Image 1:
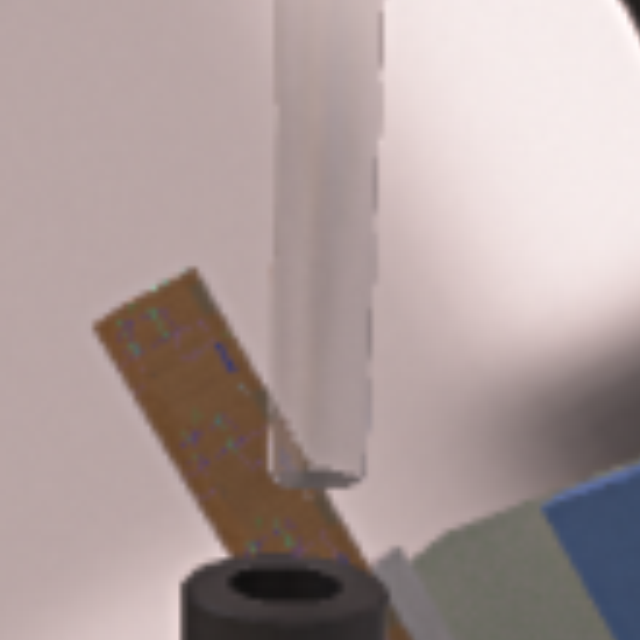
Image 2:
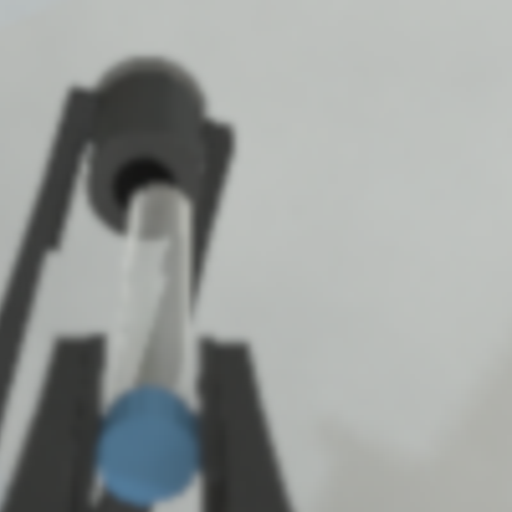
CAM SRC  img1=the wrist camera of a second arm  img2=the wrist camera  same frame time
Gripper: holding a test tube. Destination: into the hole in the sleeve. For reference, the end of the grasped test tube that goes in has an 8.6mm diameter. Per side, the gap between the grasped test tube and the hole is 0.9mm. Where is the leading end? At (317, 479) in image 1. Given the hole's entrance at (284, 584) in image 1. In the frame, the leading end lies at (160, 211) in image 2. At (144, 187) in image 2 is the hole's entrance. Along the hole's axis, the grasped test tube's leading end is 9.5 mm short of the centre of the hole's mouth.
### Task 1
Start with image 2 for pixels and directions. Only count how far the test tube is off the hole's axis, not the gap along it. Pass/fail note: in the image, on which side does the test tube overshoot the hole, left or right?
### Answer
Right
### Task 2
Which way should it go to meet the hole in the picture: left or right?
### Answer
Left
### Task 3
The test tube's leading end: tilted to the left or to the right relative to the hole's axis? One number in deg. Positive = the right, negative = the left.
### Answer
+1
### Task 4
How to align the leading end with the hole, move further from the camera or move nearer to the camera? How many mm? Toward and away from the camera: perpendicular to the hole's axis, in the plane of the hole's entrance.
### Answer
further, 0.2 mm
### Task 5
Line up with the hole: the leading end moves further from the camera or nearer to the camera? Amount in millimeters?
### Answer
further, 0.2 mm
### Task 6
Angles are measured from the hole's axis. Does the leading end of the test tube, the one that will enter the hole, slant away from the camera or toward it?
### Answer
away
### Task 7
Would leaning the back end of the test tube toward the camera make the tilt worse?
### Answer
Yes
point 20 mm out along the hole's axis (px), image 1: (295, 361)
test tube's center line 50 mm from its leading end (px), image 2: (152, 374)
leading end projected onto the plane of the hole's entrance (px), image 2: (160, 186)
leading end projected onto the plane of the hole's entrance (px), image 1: (311, 582)
